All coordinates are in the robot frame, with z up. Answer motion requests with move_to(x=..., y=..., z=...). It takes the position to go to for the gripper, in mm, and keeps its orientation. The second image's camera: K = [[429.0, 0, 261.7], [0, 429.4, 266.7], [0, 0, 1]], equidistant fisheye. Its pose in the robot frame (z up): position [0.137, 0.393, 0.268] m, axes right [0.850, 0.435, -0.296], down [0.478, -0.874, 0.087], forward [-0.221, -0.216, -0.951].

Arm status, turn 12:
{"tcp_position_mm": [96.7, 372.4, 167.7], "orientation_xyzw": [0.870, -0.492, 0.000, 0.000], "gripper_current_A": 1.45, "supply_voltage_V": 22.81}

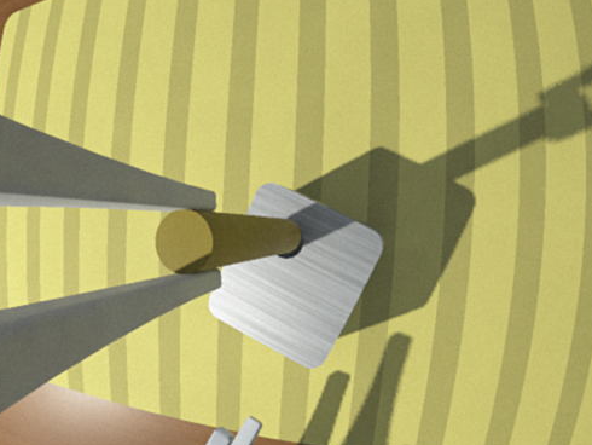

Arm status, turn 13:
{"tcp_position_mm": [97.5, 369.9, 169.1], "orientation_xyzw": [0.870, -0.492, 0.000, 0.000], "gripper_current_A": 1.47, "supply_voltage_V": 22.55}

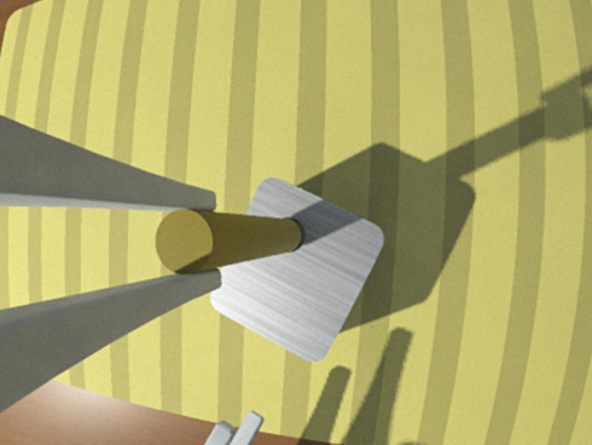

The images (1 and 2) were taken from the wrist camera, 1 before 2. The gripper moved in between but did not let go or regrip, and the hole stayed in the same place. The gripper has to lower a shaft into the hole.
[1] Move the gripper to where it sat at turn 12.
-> move_to(x=96.7, y=372.4, z=167.7)
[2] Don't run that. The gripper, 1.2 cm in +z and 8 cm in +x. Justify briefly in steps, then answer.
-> Now at [97.5, 369.9, 169.1]
Move by [80.0, 0.0, 12.0]
x: 97.5 + 80.0 = 177.5
y: 369.9 + 0.0 = 369.9
z: 169.1 + 12.0 = 181.1
Answer: move_to(x=177.5, y=369.9, z=181.1)
